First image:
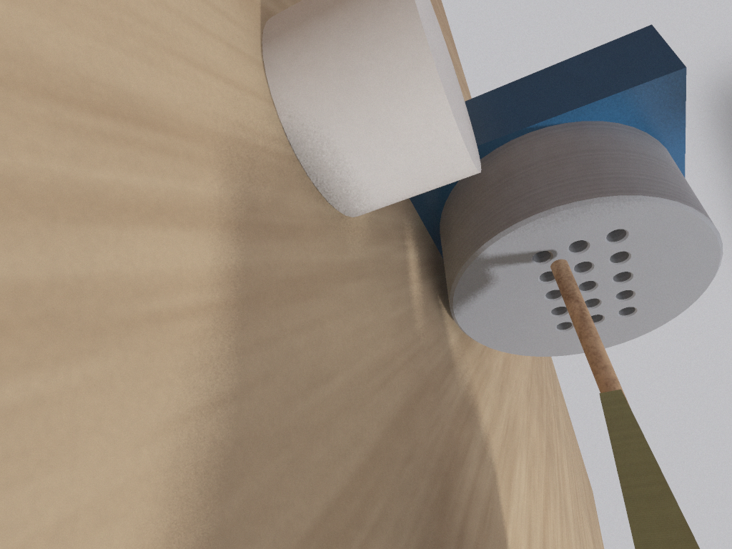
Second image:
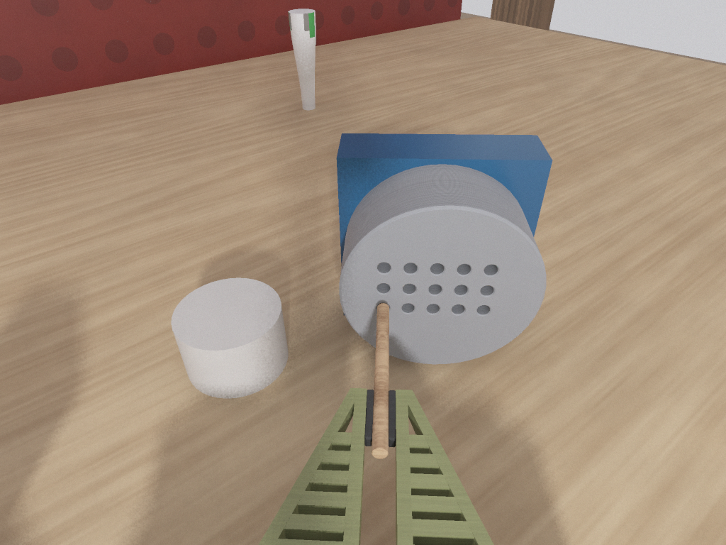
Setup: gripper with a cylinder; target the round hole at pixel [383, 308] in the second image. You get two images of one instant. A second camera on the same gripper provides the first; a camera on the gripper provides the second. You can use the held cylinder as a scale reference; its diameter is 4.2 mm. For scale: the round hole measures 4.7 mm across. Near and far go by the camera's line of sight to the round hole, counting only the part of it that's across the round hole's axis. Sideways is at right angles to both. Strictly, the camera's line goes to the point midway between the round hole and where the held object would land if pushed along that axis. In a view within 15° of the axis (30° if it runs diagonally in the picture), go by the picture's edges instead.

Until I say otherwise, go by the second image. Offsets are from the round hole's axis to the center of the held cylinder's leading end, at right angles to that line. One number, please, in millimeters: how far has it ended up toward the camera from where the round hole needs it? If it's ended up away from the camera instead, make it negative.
+3.4 mm

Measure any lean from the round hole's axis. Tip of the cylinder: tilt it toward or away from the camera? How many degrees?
Toward, 3°

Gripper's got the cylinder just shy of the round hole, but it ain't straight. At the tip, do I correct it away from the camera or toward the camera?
Toward

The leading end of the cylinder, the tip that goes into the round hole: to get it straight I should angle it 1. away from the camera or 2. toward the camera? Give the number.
2
